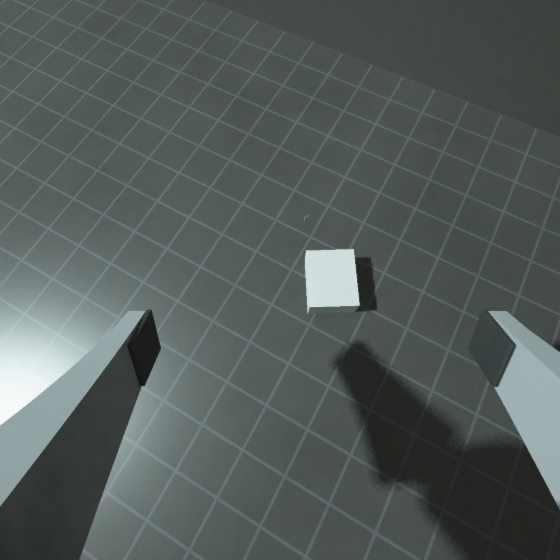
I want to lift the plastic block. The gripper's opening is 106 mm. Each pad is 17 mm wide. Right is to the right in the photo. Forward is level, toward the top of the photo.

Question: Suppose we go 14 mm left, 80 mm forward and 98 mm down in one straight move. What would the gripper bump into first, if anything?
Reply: The table
